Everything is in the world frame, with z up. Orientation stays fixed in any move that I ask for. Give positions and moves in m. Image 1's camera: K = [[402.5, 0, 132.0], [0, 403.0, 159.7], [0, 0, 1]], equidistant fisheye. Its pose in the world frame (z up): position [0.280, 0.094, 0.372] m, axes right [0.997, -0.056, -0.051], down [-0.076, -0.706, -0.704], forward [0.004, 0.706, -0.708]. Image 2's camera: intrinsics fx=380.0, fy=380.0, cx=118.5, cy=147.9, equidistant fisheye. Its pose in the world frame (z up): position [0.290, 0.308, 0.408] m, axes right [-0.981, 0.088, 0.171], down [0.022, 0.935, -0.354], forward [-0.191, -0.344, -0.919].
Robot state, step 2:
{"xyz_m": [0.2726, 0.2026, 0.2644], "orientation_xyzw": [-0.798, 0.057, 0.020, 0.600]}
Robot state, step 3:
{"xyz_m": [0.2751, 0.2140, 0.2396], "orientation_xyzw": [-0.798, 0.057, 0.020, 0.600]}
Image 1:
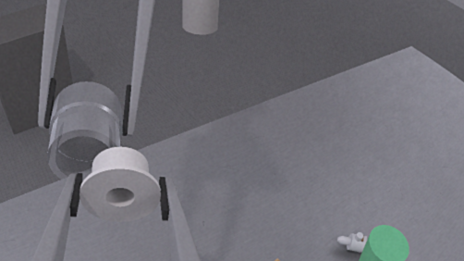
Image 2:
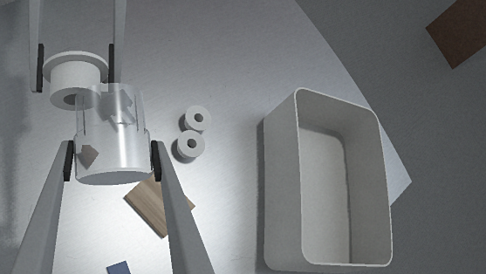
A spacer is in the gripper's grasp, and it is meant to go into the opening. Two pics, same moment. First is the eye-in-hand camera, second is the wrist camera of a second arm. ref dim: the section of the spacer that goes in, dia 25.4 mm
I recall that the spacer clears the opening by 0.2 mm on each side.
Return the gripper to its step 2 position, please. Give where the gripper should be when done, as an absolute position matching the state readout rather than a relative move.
[0.2726, 0.2026, 0.2644]

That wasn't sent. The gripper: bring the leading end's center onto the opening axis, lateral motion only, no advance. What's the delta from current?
[-0.0159, 0.0005, 0.0054]
